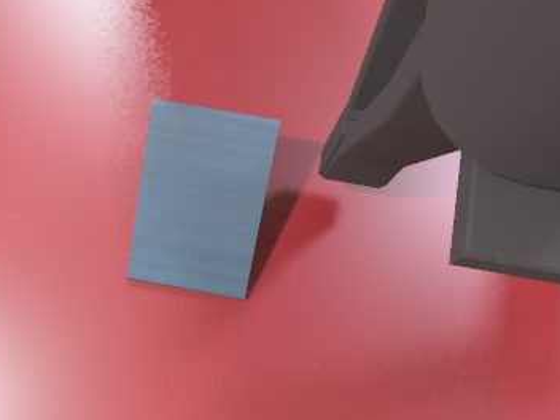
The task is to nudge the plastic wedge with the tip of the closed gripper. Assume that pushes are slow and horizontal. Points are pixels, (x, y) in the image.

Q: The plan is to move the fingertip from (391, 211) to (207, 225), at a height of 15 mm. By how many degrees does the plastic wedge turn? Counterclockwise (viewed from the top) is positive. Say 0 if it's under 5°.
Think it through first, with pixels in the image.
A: In the image, it goes mostly left.
The center of mass is at (203, 187).
The push's line passes below the center of mass.
Pushing left, below the center of mass, turns it clockwise.
Answer: -34
